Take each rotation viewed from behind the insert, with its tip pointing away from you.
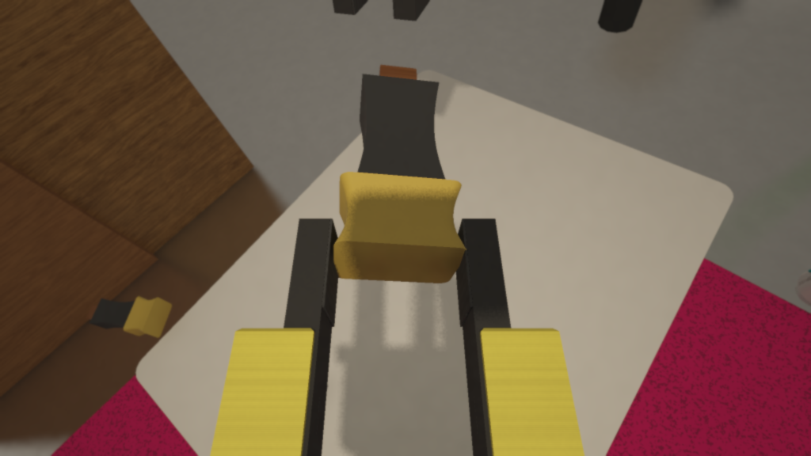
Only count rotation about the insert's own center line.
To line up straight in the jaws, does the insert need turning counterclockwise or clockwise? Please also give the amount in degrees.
Counterclockwise, 8°
